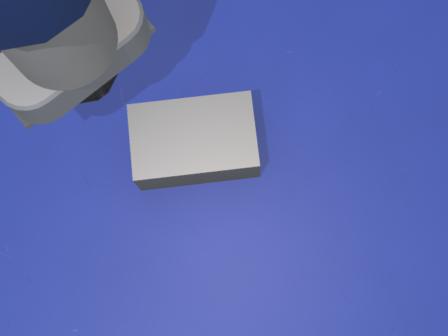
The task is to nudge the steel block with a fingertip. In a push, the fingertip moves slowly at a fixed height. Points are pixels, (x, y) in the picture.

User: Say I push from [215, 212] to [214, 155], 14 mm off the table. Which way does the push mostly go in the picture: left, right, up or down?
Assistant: up

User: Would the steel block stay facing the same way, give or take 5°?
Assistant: No
